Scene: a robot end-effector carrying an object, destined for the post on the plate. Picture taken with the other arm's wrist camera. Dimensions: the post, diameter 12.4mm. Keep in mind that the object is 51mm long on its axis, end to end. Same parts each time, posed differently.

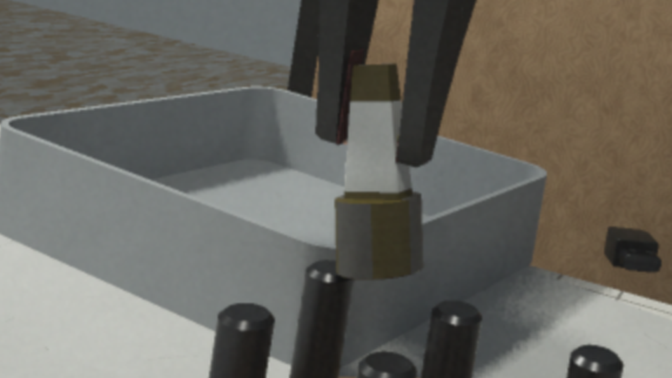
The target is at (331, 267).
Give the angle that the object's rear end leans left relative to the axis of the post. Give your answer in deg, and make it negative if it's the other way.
11

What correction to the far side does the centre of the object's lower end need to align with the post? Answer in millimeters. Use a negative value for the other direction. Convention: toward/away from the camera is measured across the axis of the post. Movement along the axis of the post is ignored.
4.3

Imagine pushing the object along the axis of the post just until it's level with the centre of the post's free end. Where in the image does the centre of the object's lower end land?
(378, 279)

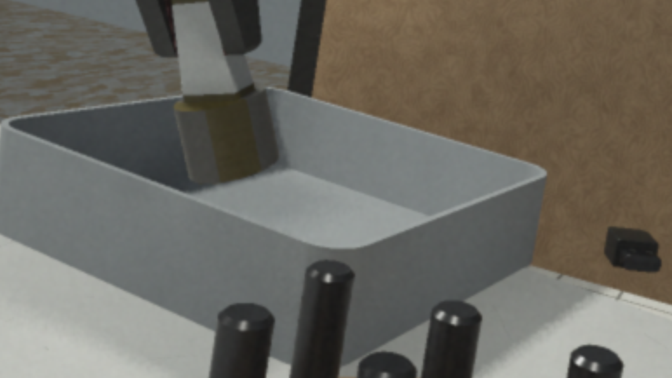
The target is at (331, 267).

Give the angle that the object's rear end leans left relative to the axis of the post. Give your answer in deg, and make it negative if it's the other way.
19

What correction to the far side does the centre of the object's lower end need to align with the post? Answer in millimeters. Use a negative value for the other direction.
2.9

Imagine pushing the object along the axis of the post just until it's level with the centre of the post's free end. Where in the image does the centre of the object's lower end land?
(221, 261)

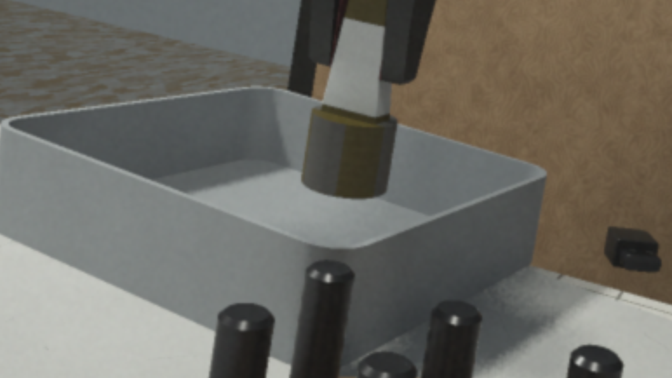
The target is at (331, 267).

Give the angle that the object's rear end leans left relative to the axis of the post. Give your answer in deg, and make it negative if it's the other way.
0

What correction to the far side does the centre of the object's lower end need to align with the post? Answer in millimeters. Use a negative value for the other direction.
0.0

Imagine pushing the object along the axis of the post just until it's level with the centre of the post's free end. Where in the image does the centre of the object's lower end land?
(331, 267)

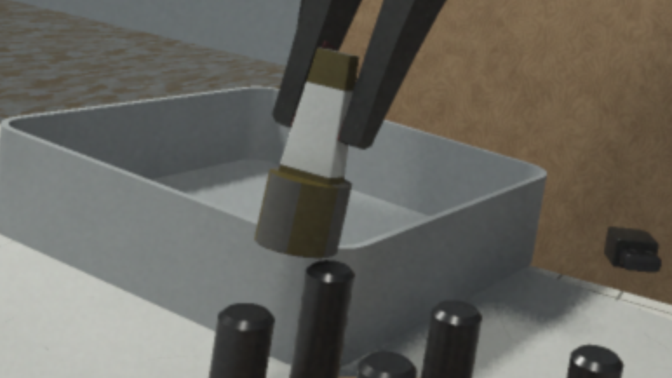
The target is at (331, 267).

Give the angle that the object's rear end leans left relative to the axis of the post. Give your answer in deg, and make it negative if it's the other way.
-3

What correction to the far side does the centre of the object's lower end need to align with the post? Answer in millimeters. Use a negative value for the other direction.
-7.8

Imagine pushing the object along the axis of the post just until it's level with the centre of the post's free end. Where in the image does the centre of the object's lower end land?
(295, 251)

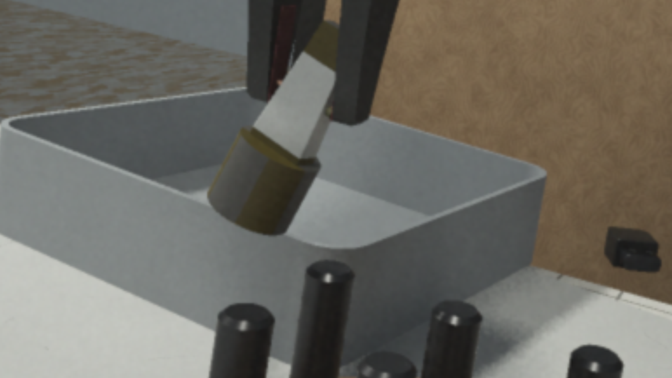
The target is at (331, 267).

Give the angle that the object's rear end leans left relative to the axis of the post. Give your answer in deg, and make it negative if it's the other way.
-19

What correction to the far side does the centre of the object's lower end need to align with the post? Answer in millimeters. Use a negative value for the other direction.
2.0

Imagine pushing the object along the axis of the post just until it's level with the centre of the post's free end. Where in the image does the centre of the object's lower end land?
(240, 261)

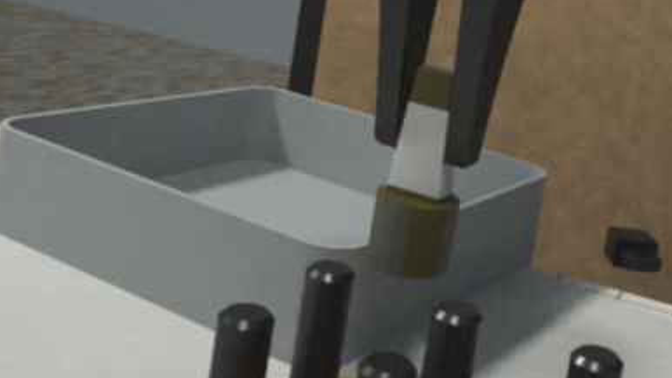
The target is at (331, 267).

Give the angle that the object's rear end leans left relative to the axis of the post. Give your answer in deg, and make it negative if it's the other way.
0

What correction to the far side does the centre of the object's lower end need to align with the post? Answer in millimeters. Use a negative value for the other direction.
-5.0

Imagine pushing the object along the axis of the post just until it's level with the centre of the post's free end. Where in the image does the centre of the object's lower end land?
(406, 269)

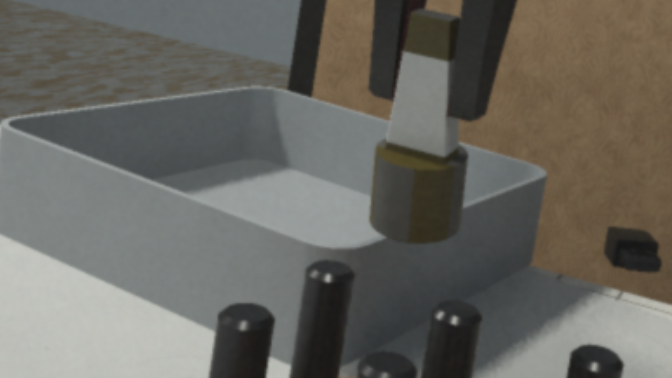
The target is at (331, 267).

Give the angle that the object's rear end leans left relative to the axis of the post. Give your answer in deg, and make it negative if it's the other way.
4

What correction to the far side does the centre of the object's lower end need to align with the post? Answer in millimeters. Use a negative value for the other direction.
16.6

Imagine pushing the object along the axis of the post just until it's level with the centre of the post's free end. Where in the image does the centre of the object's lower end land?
(401, 303)

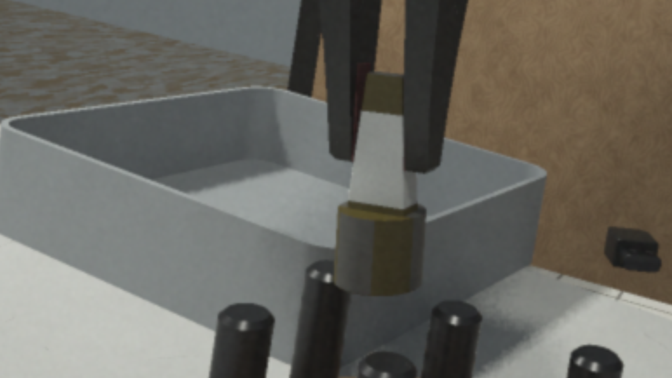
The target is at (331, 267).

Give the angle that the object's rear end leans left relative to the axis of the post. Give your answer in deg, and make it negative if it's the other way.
6

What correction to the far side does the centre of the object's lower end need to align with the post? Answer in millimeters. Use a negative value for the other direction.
8.8

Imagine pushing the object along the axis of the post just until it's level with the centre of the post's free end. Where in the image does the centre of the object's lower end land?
(377, 286)
